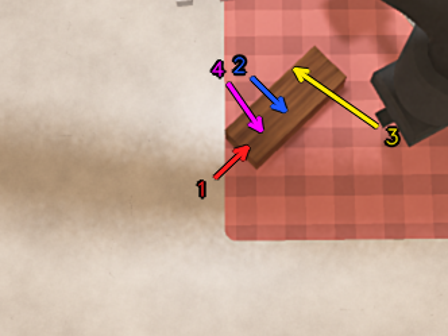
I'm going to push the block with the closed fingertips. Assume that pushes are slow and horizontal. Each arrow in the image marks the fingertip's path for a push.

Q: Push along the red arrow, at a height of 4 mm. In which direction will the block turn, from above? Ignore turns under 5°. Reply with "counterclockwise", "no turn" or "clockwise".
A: no turn
